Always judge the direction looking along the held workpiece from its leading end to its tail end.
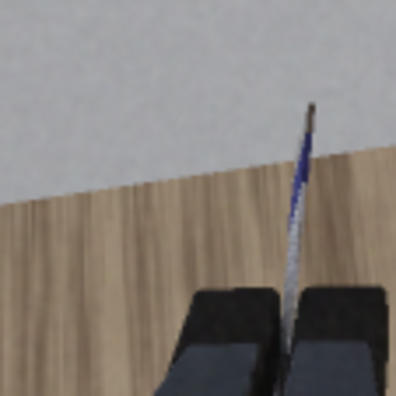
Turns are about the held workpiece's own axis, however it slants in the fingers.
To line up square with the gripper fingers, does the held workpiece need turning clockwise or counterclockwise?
Clockwise
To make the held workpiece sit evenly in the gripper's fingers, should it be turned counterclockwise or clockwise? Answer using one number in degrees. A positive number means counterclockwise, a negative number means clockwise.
-13.3
